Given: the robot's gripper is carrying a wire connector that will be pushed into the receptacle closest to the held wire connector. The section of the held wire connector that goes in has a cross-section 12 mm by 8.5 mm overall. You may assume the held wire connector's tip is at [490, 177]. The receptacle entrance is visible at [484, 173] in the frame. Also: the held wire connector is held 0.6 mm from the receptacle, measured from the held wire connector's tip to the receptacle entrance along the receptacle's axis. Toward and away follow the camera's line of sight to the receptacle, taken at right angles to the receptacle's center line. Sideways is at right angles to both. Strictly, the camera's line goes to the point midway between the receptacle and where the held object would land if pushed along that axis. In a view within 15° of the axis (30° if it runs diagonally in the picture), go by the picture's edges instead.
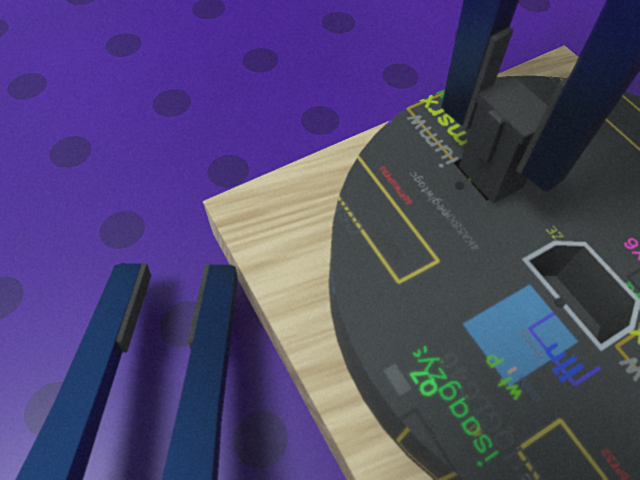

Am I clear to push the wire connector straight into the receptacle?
Not yet. Tilt the wire connector's tail end 3° right, pivoting on its tip. Move the wire connector 2 mm left and 1 mm away from the camera. Then guide it straight in.

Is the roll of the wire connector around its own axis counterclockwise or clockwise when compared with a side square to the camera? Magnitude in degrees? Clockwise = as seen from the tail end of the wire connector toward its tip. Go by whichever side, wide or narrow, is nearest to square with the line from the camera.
35° clockwise

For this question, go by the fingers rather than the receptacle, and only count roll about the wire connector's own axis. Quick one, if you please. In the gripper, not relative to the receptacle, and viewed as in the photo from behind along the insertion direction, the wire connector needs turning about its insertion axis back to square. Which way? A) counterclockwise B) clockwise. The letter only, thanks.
A

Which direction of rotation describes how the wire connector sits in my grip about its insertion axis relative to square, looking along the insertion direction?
Clockwise
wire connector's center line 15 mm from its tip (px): [509, 129]
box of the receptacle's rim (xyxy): [452, 148, 517, 200]
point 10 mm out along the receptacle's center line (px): [498, 144]
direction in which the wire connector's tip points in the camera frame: [0.02, 0.53, 0.84]
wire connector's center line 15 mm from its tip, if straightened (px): [513, 132]
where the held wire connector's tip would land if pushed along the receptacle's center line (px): [489, 179]
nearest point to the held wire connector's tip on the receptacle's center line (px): [485, 172]
